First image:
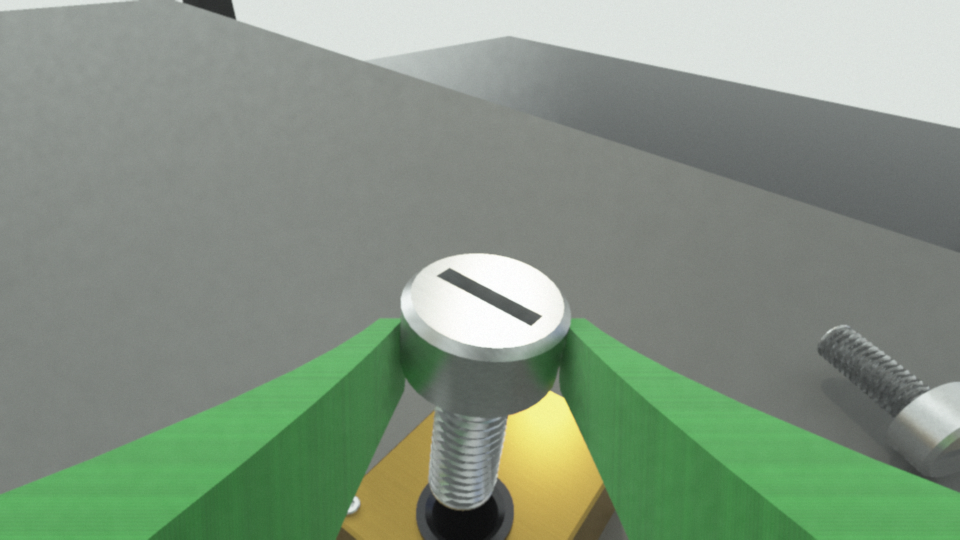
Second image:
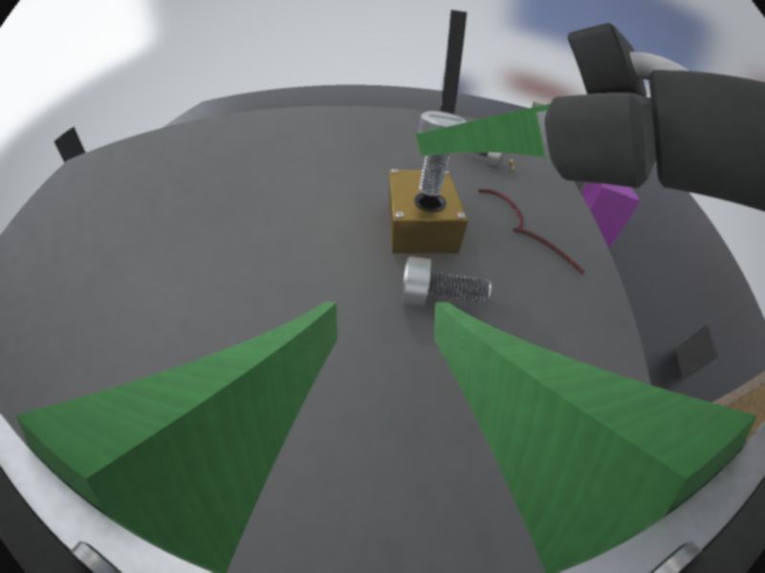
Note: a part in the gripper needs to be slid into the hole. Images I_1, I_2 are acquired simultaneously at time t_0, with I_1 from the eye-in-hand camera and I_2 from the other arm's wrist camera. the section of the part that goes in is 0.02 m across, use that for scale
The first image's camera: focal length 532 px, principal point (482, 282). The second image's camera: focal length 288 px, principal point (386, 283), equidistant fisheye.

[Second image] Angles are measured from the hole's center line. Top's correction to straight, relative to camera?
4° toward the camera.
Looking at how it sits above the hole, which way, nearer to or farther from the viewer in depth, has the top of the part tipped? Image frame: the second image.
Away from the viewer
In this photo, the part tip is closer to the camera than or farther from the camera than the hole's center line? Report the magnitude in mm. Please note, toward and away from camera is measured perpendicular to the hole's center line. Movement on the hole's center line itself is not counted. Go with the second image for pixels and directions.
Farther, 0.4 mm
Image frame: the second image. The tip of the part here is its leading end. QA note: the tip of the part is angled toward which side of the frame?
Left
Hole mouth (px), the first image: (465, 508)
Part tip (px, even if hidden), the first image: (461, 481)
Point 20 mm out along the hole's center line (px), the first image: (464, 467)
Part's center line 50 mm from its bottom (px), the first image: (479, 357)
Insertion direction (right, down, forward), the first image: [-0.01, 0.82, 0.57]
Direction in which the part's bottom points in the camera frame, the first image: [-0.11, 0.81, 0.57]
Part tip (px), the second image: (429, 190)
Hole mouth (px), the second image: (430, 200)
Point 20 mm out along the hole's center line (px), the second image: (433, 182)
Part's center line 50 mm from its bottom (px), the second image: (441, 138)
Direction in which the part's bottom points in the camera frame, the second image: [-0.10, 0.65, 0.76]
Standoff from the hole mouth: 11.3 mm
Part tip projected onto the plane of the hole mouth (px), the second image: (428, 200)
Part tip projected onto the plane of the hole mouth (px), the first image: (462, 503)
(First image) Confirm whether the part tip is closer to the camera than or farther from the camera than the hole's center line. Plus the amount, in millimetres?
Farther, 1.8 mm
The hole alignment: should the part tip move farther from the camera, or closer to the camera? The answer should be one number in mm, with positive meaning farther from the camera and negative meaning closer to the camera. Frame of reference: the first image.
-1.8
